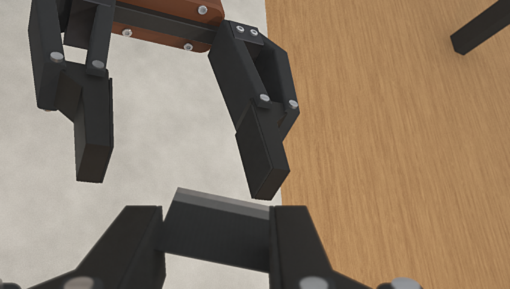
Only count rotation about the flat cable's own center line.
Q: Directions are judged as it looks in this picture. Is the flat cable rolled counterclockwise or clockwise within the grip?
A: clockwise
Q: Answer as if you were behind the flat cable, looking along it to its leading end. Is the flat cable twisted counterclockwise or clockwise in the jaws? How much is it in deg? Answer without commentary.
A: clockwise, 12.7°
